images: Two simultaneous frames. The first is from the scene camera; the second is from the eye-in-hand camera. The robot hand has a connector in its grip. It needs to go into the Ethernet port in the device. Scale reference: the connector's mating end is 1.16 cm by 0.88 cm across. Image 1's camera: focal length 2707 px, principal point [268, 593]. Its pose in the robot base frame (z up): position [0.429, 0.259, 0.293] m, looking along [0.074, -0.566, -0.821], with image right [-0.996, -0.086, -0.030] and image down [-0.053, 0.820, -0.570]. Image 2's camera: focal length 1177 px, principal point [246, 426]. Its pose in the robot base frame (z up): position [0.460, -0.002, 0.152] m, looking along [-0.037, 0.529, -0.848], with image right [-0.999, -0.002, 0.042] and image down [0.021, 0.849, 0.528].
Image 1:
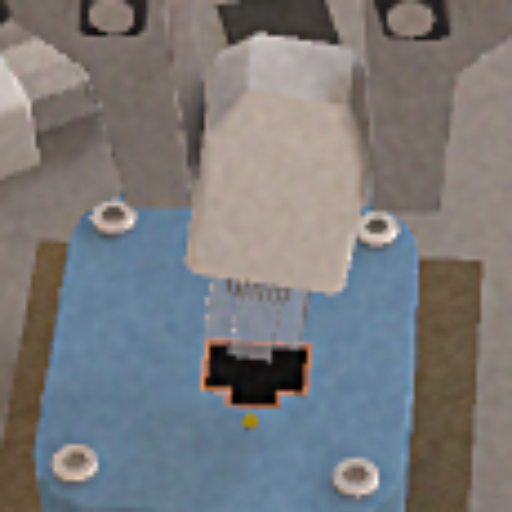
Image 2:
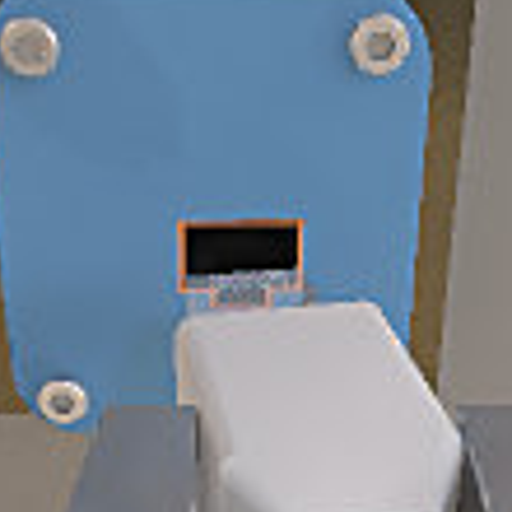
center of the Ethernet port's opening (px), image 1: [256, 367]
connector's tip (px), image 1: [253, 323]
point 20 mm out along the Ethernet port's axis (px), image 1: [250, 257]
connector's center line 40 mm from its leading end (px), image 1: [296, 87]
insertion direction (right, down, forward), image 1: [0.03, 0.57, 0.82]
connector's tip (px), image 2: [244, 301]
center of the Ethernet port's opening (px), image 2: [240, 256]
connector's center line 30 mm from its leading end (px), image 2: [317, 467]
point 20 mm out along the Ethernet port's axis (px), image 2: [249, 344]
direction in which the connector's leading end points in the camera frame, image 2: [-0.19, -0.53, 0.83]
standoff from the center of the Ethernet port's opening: 9.3 mm
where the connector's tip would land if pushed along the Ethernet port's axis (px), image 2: [241, 263]
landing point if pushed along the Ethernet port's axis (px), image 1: [256, 372]
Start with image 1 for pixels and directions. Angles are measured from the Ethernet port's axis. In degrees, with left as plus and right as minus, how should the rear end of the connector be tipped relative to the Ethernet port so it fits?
+8.6°
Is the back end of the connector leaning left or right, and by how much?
Right, 8.6°
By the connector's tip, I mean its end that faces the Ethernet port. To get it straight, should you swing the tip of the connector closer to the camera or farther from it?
closer
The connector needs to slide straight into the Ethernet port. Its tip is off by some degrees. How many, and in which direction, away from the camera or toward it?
1.8 degrees, away from the camera.
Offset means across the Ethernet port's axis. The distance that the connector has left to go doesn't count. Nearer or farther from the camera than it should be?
nearer
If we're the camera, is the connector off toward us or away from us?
toward us
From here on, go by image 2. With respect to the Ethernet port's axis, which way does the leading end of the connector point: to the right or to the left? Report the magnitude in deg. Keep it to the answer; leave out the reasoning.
left, 8.7°
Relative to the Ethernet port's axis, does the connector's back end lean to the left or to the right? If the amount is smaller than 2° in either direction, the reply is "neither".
right
